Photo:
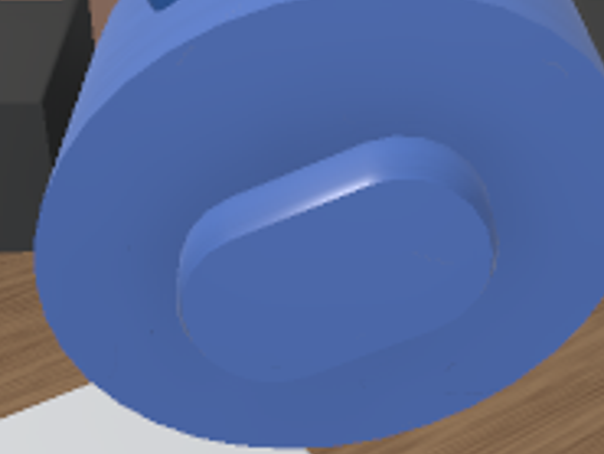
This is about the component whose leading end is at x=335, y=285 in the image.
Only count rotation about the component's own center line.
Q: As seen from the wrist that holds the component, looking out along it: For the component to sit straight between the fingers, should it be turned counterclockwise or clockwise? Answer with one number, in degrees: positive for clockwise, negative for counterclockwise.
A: -23.8

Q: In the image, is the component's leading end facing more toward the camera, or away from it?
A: toward

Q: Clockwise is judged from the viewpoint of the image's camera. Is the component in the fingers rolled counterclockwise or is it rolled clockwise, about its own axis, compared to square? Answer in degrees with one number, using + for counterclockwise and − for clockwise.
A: 23.8
